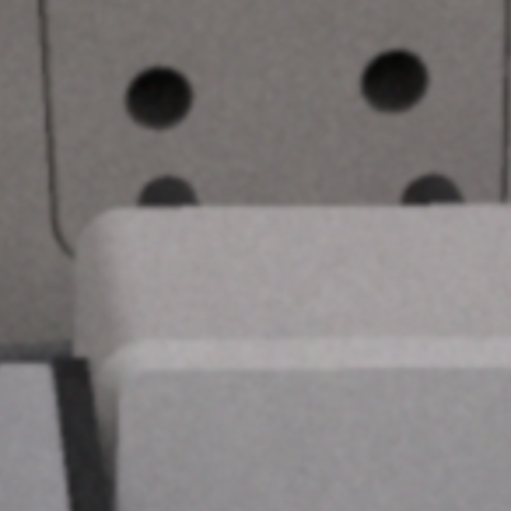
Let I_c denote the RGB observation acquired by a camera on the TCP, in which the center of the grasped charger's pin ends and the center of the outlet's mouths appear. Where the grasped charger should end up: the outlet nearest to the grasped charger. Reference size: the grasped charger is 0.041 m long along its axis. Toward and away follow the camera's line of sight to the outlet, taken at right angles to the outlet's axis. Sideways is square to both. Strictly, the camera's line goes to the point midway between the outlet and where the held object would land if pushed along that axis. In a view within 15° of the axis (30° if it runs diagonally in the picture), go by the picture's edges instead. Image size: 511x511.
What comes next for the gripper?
Twist the grasped charger 4 degrees anticlockwise, as seen from its back end. Move the grasped charger 1.5 mm to the right. Then push it straight in.
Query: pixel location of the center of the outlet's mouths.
(276, 90)
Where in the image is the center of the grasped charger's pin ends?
(297, 200)
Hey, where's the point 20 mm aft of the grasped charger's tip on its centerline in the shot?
(341, 315)
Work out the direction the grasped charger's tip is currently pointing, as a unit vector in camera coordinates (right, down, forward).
[0.00, -0.39, 0.92]
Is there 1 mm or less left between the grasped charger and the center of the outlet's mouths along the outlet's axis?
no
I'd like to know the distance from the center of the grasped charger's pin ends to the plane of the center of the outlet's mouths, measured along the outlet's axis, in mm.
22.4
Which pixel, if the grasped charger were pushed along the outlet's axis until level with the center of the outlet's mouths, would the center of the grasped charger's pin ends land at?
(258, 96)
